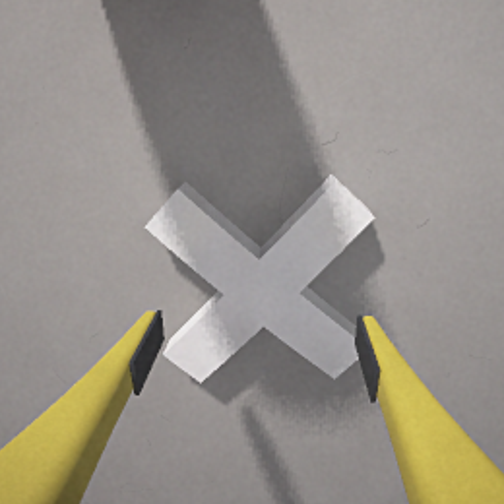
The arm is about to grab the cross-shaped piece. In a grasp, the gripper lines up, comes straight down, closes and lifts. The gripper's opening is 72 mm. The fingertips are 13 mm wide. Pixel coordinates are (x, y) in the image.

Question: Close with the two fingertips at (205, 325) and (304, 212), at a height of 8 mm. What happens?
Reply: A finger hits the cross-shaped piece on the way in.
